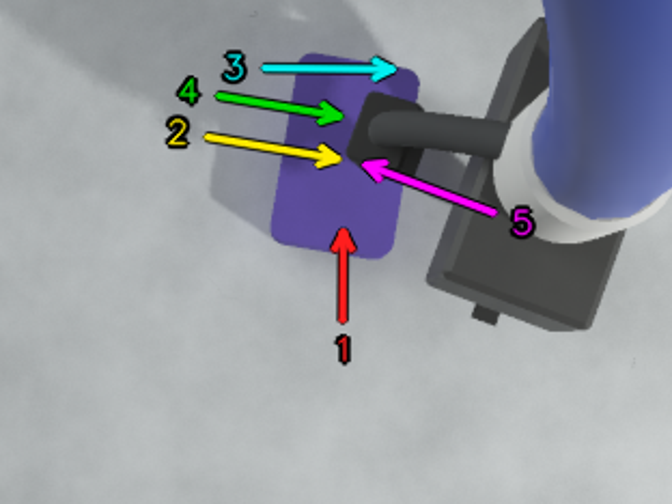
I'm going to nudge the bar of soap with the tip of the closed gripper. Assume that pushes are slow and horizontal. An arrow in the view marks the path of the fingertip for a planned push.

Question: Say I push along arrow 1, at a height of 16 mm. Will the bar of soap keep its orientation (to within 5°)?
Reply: Yes
